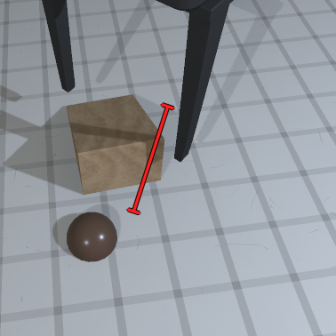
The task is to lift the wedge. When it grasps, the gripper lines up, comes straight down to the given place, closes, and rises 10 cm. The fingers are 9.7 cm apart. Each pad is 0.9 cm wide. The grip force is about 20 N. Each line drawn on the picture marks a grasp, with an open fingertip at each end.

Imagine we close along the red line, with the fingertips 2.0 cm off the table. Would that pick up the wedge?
No
